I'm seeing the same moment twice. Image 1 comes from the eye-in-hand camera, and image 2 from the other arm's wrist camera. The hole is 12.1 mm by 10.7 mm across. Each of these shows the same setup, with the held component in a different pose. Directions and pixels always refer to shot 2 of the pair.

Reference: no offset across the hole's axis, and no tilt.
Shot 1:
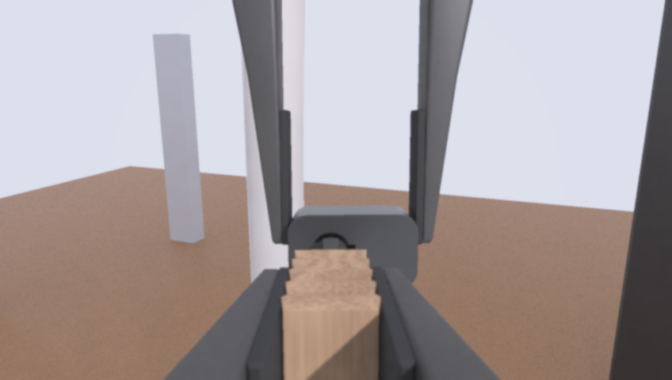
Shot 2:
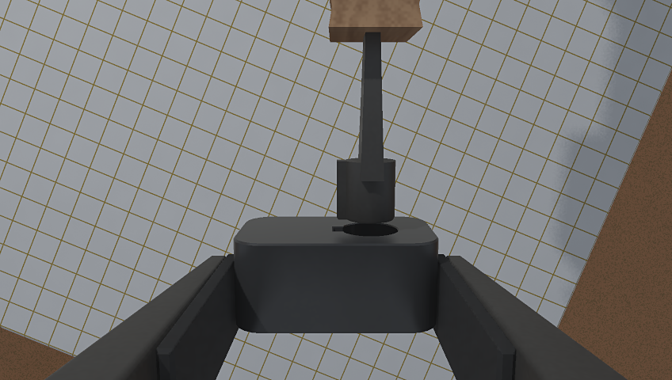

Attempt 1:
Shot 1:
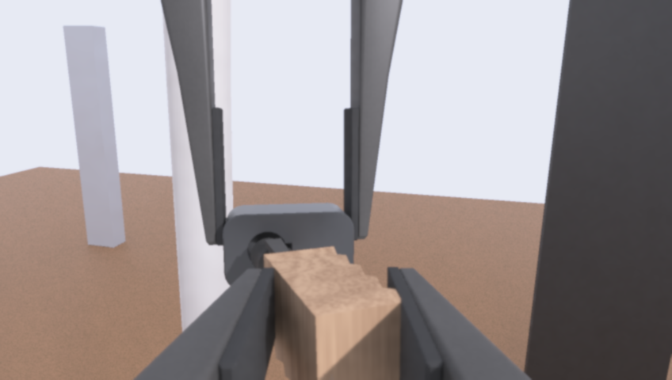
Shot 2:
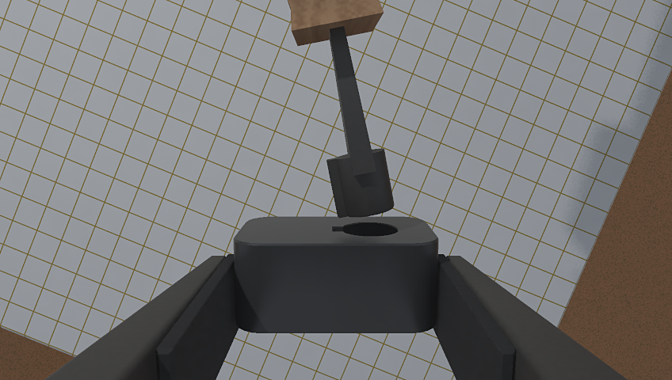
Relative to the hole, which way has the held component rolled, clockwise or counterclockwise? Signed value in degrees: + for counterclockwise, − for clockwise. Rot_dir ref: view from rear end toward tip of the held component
1
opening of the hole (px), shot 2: x=369, y=228
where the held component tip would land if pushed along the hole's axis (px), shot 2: x=369, y=228

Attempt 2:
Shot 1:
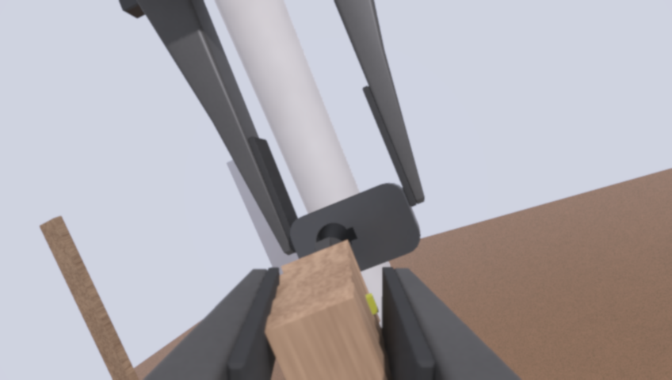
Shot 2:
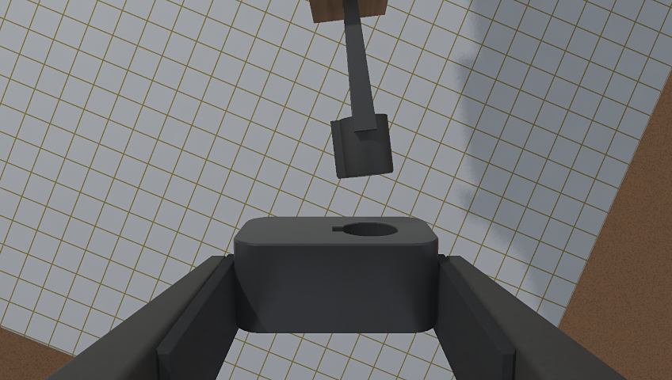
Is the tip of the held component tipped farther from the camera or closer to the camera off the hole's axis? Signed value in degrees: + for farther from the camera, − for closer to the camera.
-9
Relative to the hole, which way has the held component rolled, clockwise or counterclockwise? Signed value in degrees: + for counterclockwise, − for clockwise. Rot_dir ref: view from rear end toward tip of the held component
-1
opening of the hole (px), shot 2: x=369, y=228
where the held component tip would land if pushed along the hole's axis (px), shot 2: x=368, y=226

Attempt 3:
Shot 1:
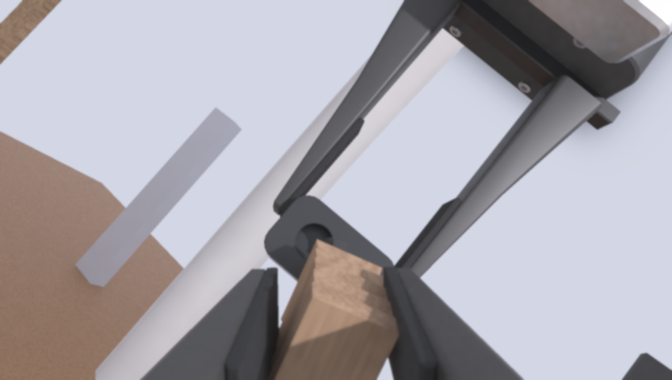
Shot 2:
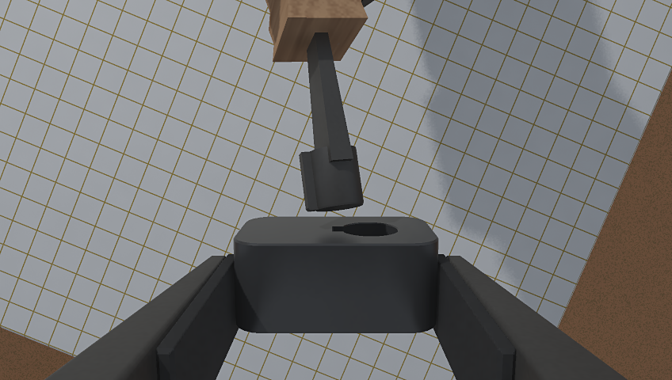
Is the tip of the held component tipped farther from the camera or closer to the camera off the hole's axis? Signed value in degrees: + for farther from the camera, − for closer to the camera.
-17
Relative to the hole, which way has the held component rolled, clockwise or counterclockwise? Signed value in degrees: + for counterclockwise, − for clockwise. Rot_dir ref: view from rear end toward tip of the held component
16
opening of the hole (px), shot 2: x=369, y=228
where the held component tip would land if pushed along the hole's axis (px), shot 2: x=339, y=228

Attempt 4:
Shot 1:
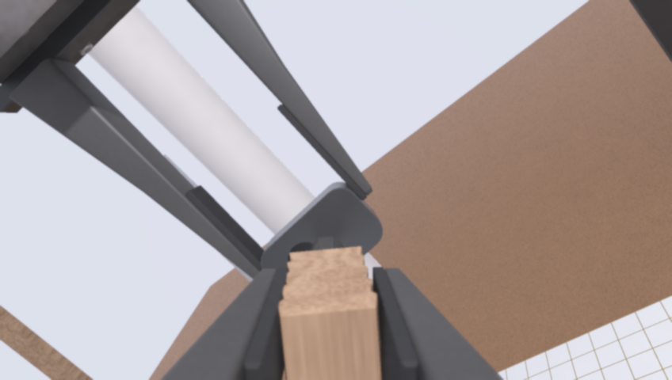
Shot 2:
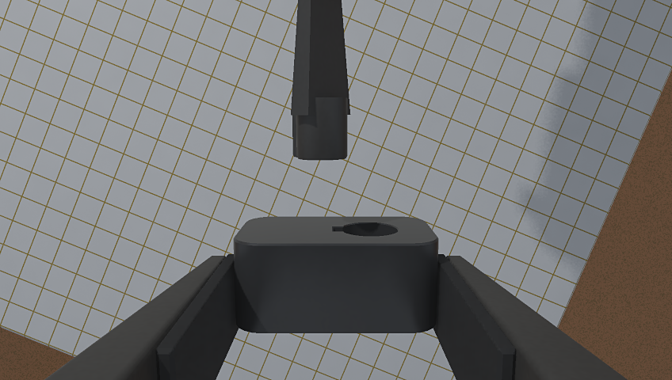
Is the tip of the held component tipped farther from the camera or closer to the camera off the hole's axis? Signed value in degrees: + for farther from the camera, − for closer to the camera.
-1
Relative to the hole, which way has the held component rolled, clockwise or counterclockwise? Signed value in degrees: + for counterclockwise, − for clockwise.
-38
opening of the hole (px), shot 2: x=369, y=228
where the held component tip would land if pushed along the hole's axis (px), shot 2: x=322, y=228

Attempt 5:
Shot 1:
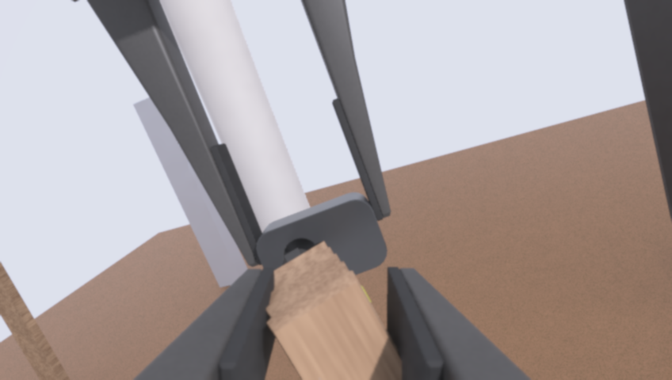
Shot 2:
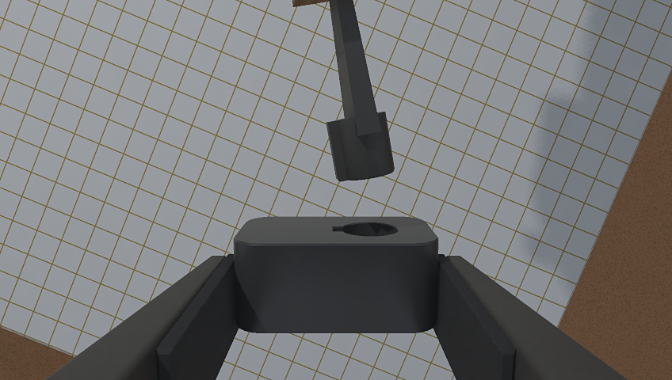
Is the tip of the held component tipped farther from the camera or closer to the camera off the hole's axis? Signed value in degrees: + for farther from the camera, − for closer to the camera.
1
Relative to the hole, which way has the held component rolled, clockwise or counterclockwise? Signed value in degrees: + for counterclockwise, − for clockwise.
8
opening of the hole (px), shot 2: x=369, y=228
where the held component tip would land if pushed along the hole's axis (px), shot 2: x=369, y=229
